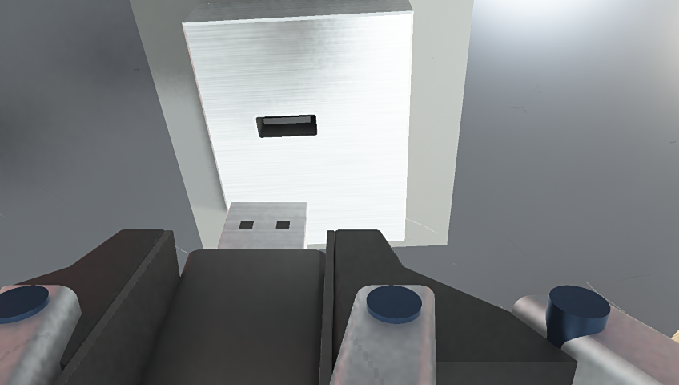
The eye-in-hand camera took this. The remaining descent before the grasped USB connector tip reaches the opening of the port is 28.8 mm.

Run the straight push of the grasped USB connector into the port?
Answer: Not yet. Roll the grasped USB connector 3 degrees counterclockwise, as seen from its rear end. Then guide it straight in.
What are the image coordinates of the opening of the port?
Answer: (287, 126)
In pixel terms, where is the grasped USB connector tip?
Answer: (270, 212)
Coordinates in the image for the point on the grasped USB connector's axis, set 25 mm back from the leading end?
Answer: (244, 348)
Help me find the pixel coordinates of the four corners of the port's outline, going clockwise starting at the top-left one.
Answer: (255, 116), (316, 114), (317, 135), (259, 137)
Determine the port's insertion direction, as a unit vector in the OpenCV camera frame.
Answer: [0.00, -0.59, 0.81]
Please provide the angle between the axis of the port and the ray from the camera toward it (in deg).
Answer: 29 degrees
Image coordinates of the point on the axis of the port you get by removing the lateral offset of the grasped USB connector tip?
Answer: (270, 213)
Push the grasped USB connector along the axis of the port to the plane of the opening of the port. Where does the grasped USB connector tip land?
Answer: (287, 125)
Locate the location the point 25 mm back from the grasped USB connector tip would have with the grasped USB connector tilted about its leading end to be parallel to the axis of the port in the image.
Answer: (244, 348)
